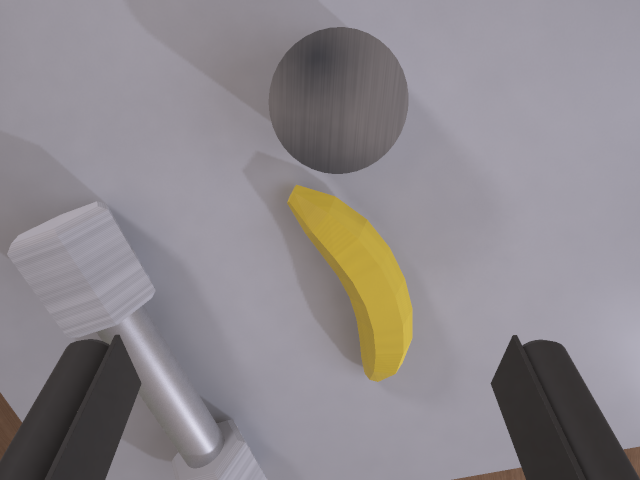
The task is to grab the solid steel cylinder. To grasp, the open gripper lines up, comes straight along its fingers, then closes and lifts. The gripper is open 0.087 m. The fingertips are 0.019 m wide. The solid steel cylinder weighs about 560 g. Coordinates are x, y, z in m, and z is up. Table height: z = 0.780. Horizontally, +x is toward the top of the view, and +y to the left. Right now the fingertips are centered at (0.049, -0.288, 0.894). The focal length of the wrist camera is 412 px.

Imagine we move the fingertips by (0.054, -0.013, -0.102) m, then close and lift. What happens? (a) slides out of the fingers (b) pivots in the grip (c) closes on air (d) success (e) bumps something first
d
